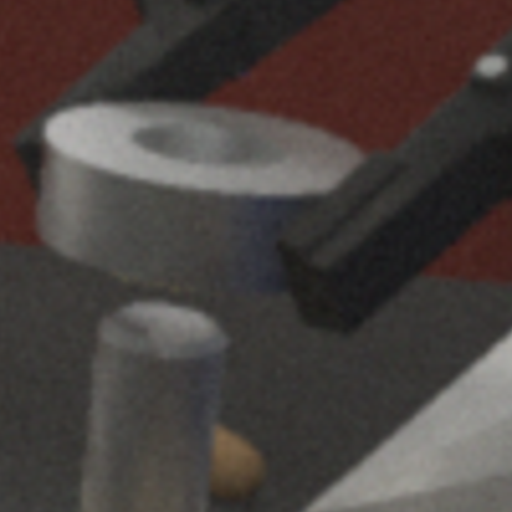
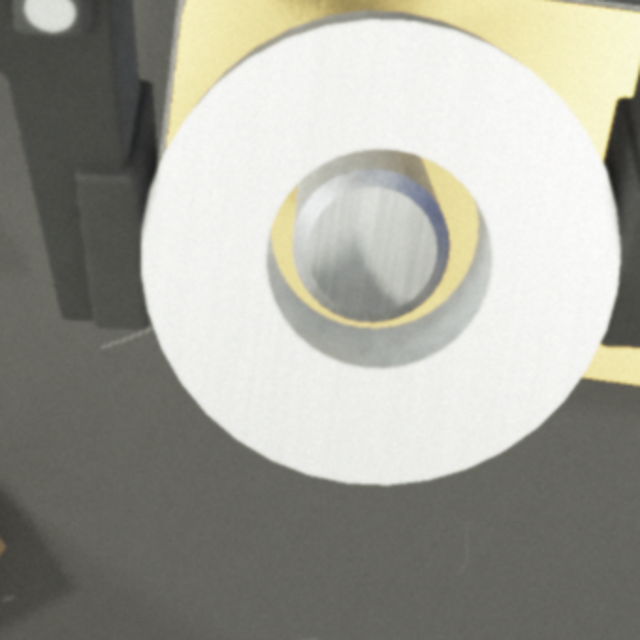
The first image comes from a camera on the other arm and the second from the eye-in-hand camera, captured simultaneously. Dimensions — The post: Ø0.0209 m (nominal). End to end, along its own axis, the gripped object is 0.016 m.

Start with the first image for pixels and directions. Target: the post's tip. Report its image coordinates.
(164, 322)
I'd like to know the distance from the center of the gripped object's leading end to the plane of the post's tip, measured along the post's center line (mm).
13.1 mm
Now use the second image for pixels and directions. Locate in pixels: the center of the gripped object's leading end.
(374, 227)
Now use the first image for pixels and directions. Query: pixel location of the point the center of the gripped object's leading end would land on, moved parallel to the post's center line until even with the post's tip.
(189, 316)
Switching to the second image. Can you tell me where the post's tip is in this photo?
(371, 250)
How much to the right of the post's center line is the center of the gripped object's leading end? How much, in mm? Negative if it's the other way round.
-0.2
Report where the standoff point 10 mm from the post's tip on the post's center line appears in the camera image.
(374, 270)
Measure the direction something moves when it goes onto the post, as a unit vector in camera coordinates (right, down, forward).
[0.03, -0.21, 0.98]
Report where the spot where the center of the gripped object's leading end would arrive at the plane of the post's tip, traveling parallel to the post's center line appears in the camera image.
(370, 205)
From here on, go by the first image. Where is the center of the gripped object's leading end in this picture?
(198, 240)
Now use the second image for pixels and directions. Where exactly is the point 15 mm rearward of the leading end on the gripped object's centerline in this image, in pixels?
(378, 258)
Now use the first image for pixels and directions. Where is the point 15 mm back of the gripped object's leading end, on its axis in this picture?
(208, 150)
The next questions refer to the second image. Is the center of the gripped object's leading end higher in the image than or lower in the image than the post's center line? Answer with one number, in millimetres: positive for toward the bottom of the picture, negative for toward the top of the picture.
-6.0
